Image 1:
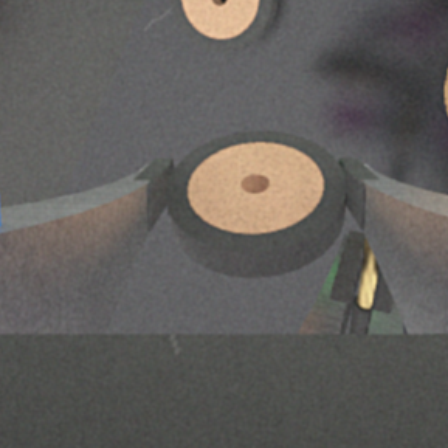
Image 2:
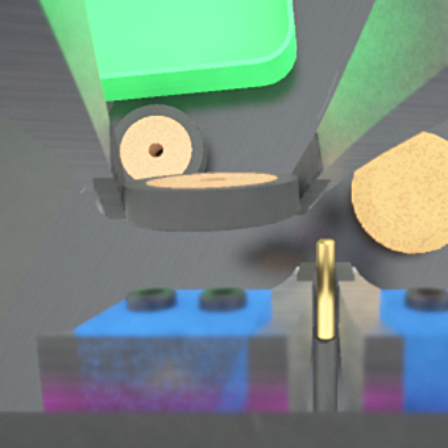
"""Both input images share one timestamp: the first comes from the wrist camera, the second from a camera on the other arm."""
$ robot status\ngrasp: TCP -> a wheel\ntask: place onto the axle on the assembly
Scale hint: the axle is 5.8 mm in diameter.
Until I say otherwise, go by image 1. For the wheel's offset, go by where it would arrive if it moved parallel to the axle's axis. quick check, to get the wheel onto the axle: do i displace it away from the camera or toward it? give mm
away from the camera, 7.2 mm
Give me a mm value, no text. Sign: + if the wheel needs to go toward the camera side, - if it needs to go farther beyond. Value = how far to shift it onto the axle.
-7.2
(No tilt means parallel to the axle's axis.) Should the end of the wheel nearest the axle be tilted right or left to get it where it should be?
left
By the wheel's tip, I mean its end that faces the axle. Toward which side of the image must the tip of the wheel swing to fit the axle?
Left
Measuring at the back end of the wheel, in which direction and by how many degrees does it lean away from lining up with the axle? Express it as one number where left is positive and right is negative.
+2°
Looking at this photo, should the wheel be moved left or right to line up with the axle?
It should be moved right.
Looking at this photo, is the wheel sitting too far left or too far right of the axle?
It's sitting too far left.
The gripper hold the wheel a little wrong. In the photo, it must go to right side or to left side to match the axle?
Right side
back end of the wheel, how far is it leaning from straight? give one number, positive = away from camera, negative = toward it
-2°
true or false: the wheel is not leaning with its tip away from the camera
false
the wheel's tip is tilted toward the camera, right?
no
